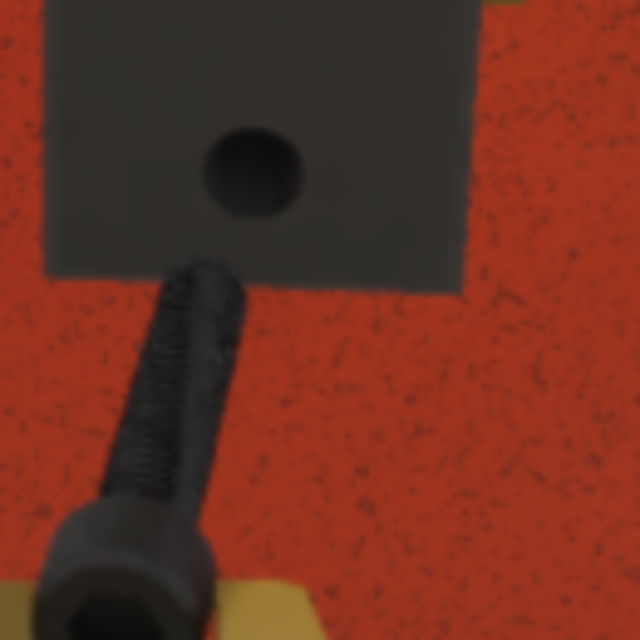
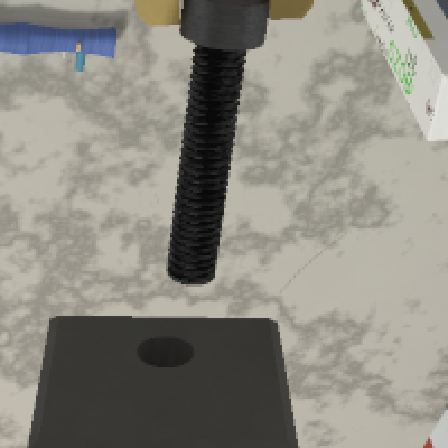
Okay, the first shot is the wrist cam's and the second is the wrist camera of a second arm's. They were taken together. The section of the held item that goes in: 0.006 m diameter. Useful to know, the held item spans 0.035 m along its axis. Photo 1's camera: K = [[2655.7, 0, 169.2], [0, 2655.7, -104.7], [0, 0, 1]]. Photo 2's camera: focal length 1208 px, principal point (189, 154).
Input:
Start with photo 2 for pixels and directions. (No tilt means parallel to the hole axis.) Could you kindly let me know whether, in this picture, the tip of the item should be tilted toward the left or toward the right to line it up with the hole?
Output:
The tip should be tilted toward the right.
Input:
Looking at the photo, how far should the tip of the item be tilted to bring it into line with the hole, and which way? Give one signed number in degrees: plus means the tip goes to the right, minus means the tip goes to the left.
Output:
5°
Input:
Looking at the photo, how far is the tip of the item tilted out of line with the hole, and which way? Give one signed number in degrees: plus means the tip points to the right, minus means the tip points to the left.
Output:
-5°
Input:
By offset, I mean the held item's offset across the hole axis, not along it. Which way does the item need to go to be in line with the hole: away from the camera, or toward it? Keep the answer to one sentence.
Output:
It needs to go toward the camera.
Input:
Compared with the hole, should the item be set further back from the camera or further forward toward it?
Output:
Further forward
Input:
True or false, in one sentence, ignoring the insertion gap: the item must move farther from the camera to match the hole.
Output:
False, it must not move farther from the camera.
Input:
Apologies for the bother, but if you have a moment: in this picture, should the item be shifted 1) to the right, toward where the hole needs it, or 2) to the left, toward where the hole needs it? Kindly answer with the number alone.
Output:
2
